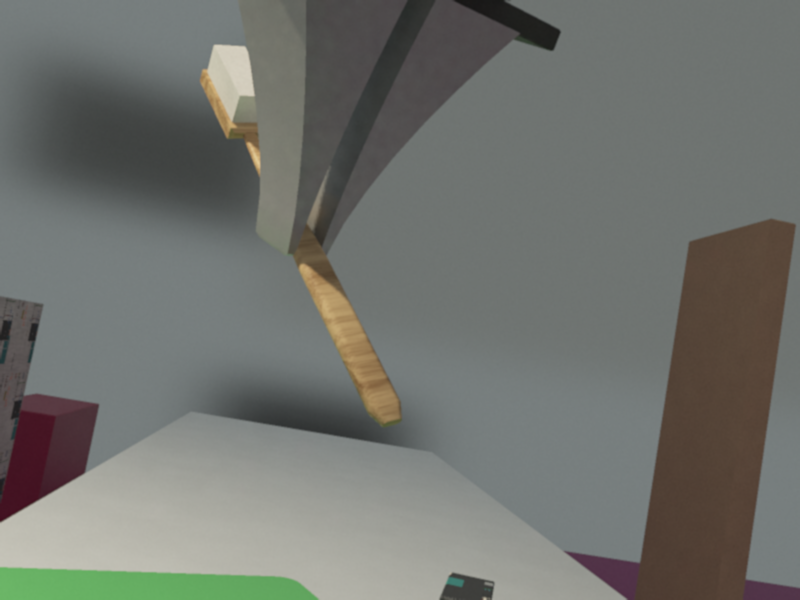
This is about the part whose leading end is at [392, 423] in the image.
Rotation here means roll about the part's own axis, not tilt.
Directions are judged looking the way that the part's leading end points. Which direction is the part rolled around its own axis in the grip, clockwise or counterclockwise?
Clockwise
